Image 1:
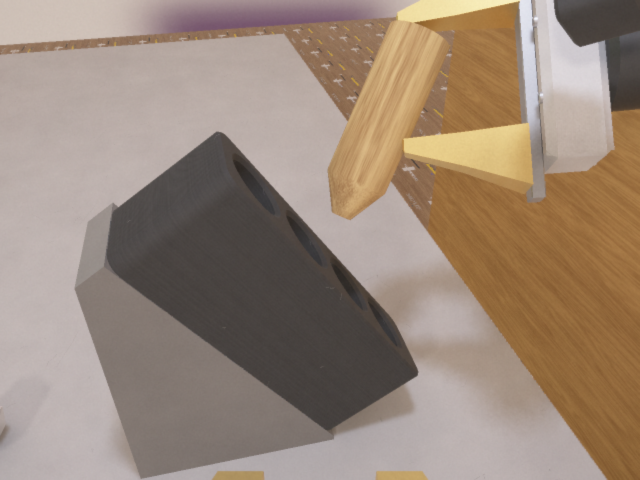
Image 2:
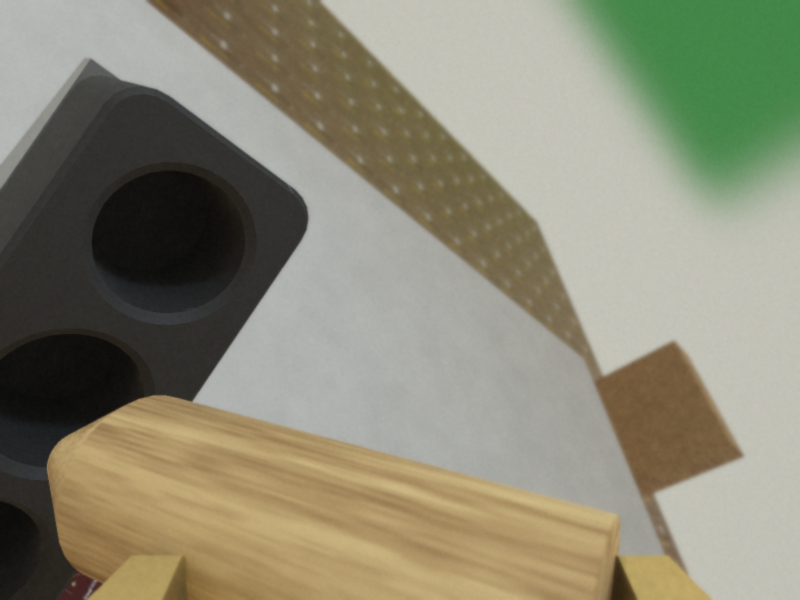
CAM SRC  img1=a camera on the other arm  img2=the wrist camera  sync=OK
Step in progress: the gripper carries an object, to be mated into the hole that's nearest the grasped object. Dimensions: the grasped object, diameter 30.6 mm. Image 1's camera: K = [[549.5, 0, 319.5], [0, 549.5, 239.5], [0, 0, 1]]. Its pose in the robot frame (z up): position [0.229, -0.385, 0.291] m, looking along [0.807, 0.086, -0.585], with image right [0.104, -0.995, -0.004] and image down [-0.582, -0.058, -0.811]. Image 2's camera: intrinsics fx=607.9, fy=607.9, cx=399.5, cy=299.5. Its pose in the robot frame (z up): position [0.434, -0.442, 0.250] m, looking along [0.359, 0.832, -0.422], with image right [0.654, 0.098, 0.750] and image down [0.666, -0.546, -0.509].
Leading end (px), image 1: (341, 216)
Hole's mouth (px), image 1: (307, 239)
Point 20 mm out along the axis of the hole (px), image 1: (339, 216)
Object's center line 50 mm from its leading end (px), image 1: (382, 121)
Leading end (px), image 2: (73, 459)
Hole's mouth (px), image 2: (66, 406)
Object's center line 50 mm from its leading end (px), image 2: (293, 539)
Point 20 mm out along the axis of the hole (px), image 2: (75, 457)
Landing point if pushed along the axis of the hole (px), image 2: (64, 407)
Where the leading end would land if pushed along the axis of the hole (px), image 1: (307, 239)
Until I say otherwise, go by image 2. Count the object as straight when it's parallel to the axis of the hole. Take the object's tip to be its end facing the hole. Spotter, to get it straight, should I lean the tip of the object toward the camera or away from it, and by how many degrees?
Toward the camera, 5.8°
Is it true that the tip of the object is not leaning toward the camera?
Yes
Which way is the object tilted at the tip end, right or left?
Left
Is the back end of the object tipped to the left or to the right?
right
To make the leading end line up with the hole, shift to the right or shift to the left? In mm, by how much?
0 mm
